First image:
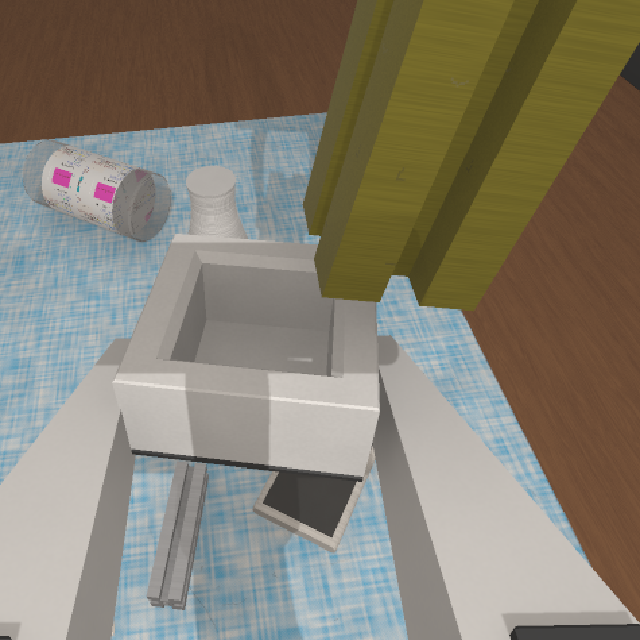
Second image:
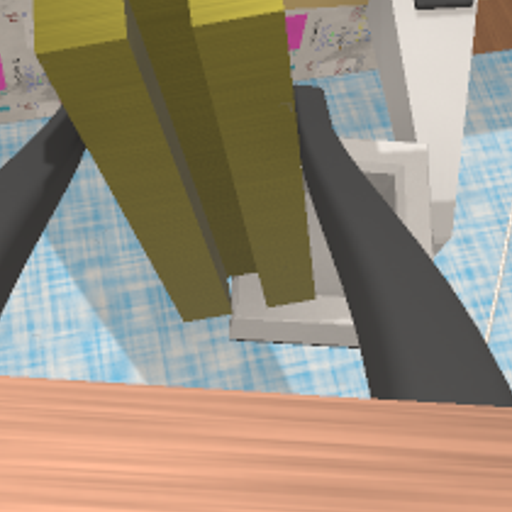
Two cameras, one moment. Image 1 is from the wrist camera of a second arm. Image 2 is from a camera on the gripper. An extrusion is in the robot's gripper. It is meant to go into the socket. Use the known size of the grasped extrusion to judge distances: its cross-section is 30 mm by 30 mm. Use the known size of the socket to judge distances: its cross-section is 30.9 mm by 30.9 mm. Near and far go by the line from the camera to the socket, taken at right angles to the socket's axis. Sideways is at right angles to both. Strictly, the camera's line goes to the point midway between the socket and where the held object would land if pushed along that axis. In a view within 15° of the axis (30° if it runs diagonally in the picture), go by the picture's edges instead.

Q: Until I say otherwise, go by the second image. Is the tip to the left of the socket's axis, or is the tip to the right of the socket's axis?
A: left
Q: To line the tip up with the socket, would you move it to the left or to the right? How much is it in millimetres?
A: right, 20 mm
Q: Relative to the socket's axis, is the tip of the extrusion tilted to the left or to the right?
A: right
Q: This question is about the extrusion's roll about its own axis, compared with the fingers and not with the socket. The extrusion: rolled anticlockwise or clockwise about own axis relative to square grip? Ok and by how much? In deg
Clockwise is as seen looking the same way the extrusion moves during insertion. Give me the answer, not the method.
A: anticlockwise, 11 degrees
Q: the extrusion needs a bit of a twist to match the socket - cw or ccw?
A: cw
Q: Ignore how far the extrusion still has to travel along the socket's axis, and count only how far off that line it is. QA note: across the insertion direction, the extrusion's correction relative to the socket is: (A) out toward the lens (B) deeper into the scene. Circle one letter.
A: B
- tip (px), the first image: [382, 253]
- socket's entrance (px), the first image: [259, 306]
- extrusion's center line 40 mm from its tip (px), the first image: [466, 51]
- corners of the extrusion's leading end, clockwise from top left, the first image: [302, 204], [430, 218], [473, 311], [321, 297]
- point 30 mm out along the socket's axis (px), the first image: [261, 173]
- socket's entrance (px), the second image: [336, 225]
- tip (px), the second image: [240, 247]
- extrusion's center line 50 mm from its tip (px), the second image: [214, 159]
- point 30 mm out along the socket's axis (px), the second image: [358, 180]
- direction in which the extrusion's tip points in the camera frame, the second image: [0.09, 0.52, 0.85]
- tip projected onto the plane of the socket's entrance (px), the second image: [237, 258]
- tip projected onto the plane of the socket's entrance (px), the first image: [375, 286]
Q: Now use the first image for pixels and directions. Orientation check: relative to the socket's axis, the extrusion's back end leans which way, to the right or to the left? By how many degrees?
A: right, 10 degrees
